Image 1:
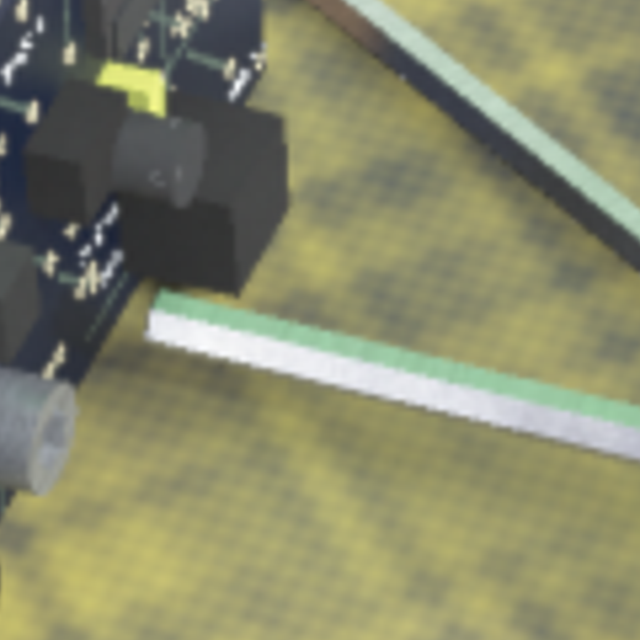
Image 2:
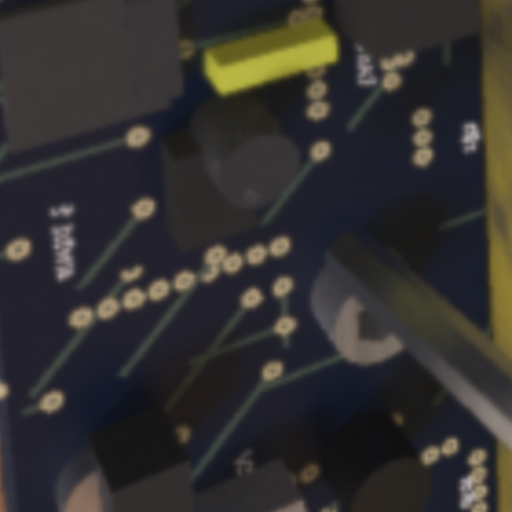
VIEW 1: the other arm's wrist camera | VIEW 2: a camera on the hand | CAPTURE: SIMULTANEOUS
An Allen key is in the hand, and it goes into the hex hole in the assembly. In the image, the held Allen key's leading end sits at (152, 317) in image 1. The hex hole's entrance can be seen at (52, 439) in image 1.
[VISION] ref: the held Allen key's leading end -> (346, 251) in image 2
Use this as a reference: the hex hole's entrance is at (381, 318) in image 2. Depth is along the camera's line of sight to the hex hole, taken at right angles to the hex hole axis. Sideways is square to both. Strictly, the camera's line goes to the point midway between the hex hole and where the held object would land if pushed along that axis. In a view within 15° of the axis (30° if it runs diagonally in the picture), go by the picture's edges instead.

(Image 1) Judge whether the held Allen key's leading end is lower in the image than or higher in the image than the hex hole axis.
higher
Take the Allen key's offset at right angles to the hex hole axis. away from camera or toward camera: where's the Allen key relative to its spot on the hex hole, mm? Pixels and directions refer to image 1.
away from camera, 3.8 mm
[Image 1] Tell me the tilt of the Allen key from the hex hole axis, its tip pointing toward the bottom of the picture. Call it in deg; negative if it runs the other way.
0
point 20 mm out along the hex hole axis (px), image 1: (334, 508)
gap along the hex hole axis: 3.5 mm
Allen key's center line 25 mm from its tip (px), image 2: (499, 391)
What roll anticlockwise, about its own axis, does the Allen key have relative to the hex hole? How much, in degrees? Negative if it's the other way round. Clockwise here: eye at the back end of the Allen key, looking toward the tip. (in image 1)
0
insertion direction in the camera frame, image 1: [-0.94, -0.24, 0.25]
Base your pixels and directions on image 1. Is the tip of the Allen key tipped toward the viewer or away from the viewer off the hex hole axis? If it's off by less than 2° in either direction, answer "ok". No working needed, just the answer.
toward
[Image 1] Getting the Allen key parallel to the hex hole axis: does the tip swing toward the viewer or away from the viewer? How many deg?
away, 6°
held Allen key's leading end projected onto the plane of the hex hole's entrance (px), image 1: (104, 306)
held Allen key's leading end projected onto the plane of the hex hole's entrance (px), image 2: (331, 231)
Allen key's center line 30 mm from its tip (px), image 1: (584, 423)
